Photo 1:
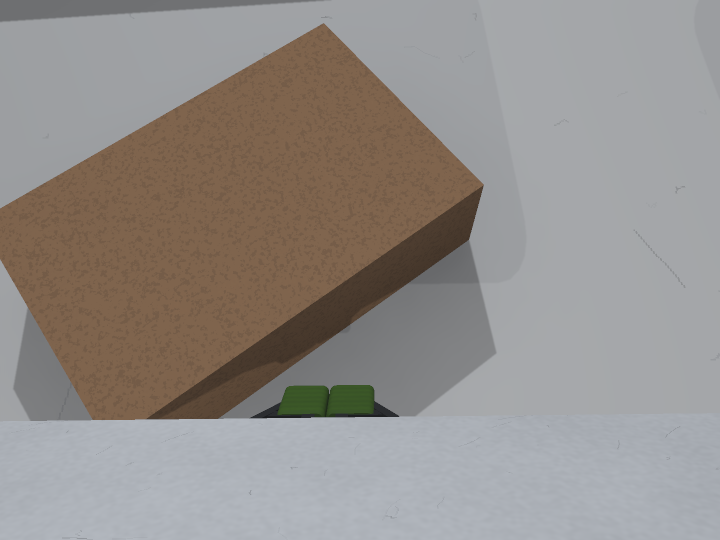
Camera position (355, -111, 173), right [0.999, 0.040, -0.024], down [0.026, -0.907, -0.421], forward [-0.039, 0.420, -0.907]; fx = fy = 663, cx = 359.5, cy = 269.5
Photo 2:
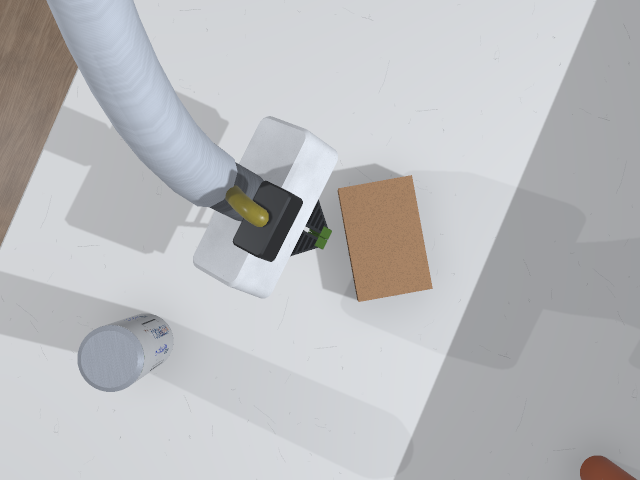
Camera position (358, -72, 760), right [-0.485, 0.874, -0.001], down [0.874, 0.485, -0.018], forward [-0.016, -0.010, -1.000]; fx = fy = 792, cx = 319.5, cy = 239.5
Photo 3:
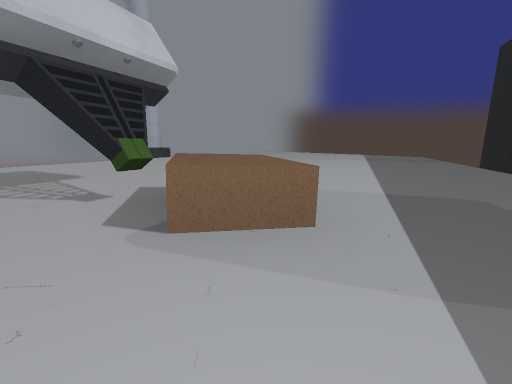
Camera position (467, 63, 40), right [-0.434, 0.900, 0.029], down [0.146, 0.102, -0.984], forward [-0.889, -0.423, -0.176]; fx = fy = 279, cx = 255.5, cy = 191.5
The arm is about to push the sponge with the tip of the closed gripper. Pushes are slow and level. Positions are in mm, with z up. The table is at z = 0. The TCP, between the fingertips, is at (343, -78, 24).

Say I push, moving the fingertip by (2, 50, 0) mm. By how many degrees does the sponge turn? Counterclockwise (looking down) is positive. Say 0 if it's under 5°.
22

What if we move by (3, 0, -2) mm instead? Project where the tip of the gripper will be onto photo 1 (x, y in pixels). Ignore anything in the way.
(344, 417)

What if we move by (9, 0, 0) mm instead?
(368, 416)
